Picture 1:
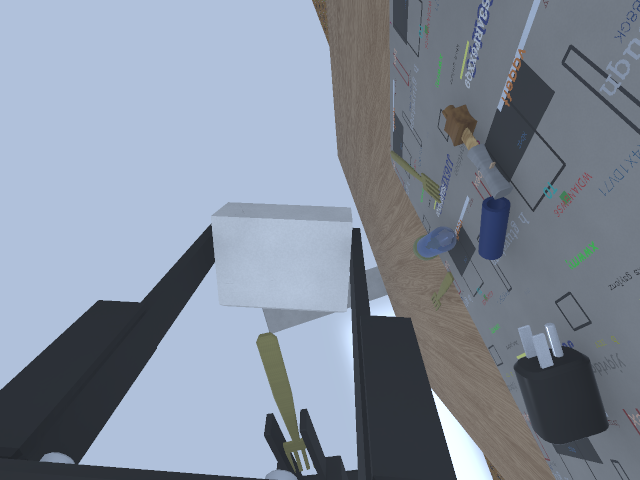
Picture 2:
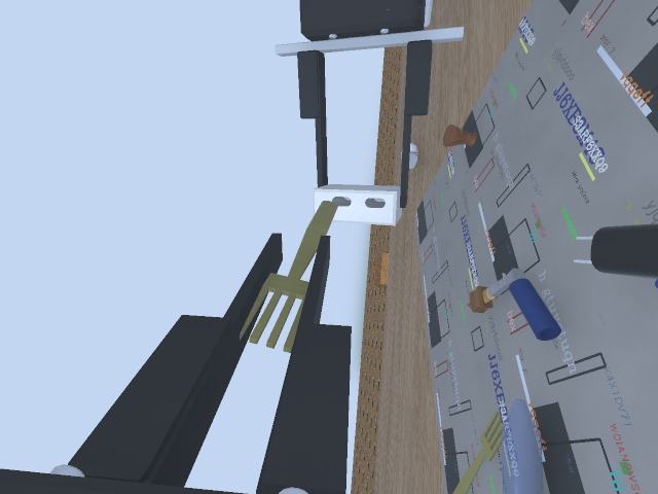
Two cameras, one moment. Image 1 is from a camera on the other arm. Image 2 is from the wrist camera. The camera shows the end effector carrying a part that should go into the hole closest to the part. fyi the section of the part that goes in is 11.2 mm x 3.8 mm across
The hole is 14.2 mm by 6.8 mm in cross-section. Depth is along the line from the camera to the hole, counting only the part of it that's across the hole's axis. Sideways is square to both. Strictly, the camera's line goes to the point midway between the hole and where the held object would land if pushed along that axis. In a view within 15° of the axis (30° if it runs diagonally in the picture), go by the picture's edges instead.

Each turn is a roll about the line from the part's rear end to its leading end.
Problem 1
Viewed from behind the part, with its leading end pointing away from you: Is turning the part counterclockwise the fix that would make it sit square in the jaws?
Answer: yes

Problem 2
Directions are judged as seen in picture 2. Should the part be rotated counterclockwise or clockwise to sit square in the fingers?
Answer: counterclockwise
